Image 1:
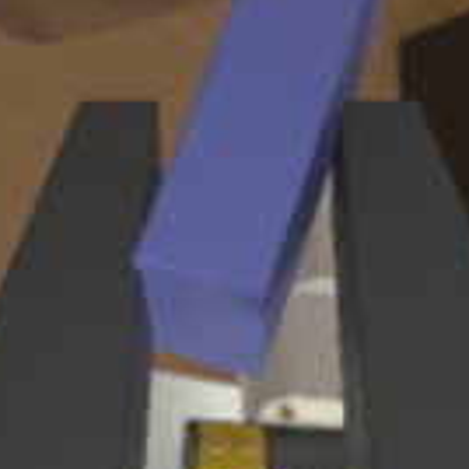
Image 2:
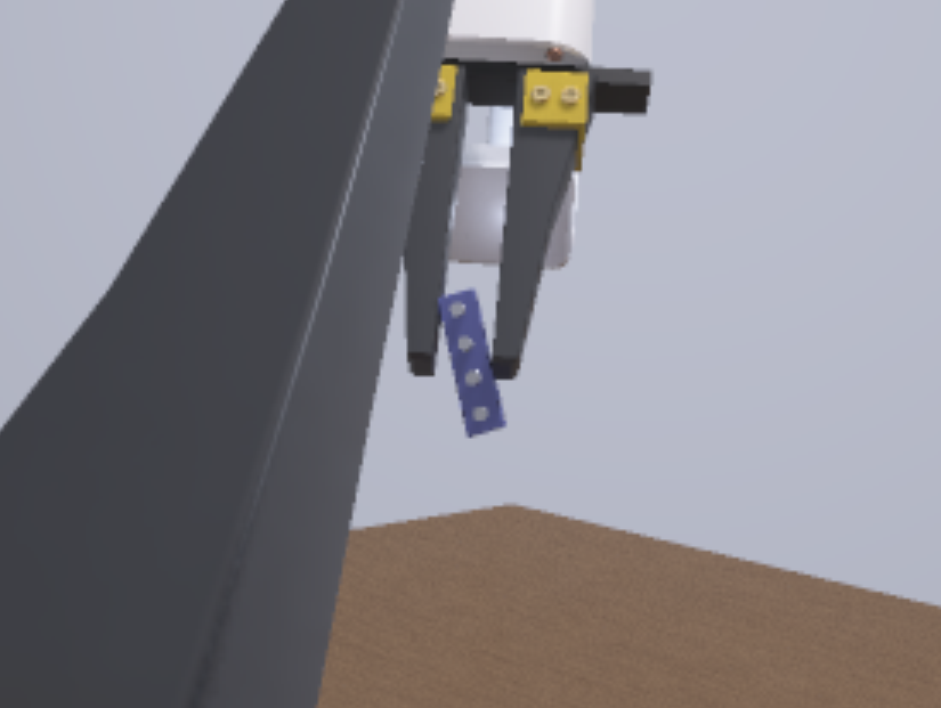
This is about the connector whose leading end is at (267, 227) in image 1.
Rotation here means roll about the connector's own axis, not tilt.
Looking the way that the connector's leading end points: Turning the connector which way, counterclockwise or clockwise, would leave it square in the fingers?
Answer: counterclockwise
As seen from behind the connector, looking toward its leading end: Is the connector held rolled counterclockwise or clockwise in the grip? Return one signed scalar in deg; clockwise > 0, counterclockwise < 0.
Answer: 18
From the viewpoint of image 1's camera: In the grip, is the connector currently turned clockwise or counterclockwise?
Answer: clockwise
